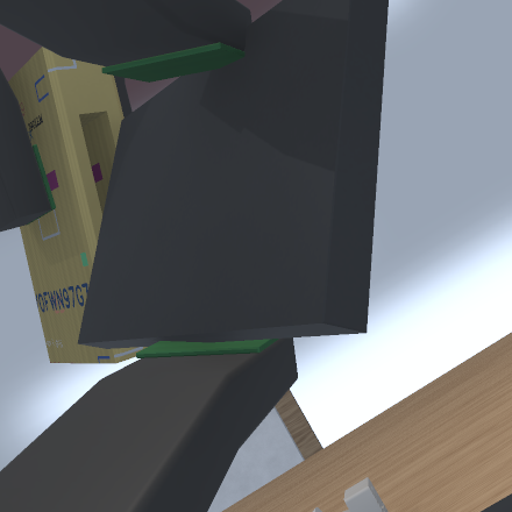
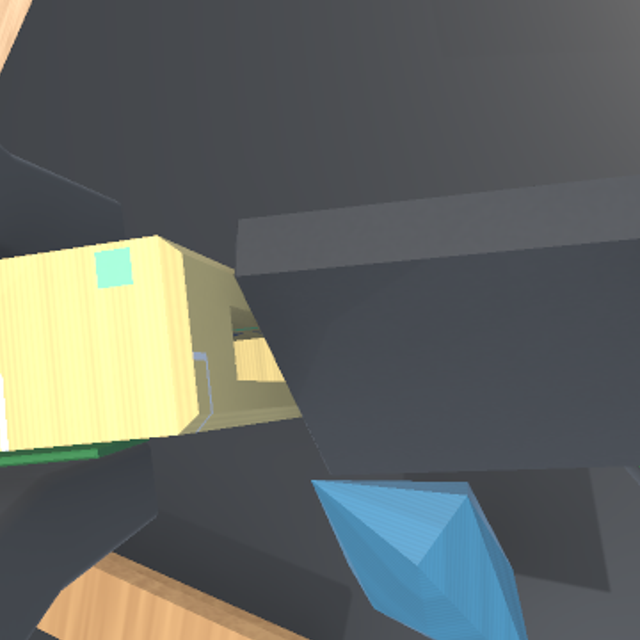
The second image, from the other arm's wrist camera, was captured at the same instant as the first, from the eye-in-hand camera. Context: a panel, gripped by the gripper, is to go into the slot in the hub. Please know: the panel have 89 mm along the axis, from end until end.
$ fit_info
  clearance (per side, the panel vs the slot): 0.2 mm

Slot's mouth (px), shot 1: (119, 222)
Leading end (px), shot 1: (114, 229)
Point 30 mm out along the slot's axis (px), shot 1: (181, 200)
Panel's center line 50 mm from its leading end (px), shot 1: (217, 185)
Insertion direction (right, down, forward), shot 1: [-0.56, 0.22, 0.80]
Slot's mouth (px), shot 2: (284, 351)
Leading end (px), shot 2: (290, 366)
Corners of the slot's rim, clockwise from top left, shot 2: (229, 305), (315, 331), (321, 382), (237, 380)
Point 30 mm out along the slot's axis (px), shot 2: (550, 320)
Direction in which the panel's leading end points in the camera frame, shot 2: [-0.93, 0.08, 0.35]
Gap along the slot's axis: 0.3 mm
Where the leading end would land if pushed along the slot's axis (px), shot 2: (287, 366)
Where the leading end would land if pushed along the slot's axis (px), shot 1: (113, 230)

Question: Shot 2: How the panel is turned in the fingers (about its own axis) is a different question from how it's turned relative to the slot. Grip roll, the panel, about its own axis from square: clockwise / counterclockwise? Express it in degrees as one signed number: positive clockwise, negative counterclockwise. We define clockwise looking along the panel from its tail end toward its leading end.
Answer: 21

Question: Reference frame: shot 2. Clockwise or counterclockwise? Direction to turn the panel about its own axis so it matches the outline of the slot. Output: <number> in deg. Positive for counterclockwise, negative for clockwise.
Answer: 26

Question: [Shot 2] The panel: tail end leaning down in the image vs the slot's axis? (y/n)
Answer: Yes

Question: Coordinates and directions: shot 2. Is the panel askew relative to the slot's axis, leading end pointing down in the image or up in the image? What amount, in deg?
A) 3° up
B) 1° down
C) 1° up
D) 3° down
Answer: A

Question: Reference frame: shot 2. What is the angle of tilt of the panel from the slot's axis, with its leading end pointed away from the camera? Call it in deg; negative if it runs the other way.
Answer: 1

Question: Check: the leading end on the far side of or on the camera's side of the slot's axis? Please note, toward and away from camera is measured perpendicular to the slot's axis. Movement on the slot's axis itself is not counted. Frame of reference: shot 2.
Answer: Far side

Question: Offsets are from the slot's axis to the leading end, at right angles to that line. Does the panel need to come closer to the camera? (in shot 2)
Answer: Yes.

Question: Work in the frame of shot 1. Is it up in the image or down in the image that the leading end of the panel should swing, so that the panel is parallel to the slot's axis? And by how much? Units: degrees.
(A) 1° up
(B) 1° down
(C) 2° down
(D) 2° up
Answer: D

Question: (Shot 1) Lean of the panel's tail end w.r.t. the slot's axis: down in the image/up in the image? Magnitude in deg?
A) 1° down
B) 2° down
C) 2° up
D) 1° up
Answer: C
